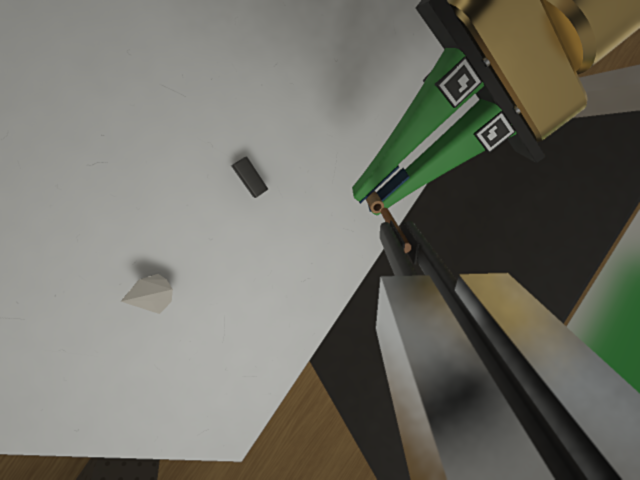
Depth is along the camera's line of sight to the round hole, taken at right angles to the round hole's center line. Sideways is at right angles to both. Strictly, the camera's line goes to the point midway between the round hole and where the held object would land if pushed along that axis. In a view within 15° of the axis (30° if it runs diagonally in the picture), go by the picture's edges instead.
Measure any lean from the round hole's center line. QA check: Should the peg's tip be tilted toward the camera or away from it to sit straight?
The tip should be tilted 6° toward the camera.
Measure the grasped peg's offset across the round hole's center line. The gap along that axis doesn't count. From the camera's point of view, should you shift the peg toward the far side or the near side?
The far side
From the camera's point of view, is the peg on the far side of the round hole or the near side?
The near side
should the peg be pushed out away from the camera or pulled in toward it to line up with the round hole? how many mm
pushed out away from the camera, 1.6 mm
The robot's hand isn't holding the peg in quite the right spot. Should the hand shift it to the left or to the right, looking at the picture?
It should shift it to the left.
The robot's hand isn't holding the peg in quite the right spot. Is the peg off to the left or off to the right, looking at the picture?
It's off to the right.
